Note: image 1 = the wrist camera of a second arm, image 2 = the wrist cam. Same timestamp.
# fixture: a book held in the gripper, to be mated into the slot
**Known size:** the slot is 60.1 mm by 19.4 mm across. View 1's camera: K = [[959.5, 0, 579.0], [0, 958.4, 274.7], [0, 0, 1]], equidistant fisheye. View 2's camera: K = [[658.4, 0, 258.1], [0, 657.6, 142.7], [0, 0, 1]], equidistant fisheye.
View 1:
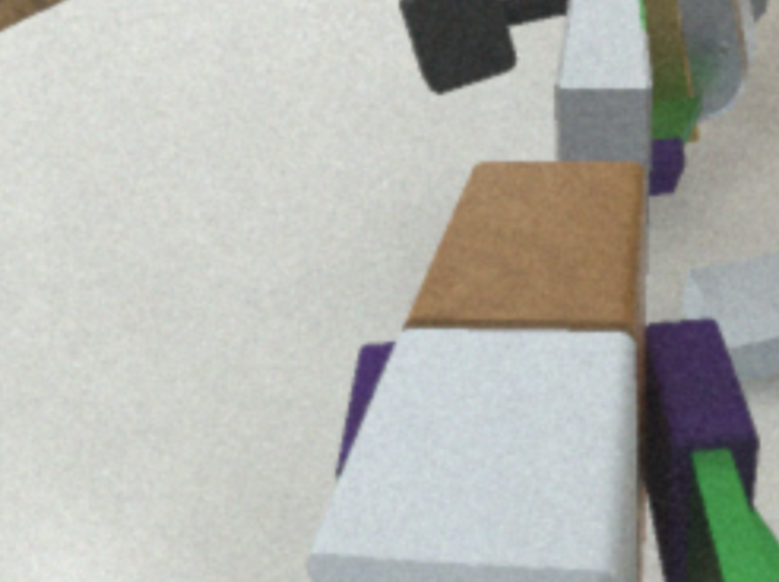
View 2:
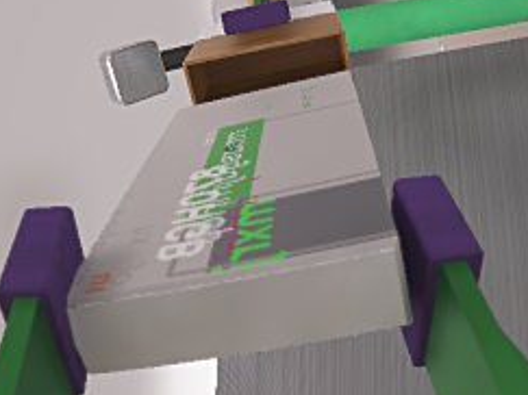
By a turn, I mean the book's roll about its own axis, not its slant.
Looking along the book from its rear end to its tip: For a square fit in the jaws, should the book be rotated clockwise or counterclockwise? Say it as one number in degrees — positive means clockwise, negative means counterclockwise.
11
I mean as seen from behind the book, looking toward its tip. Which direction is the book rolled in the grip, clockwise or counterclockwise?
counterclockwise
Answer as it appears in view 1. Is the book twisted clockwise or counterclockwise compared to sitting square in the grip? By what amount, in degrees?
clockwise, 11°
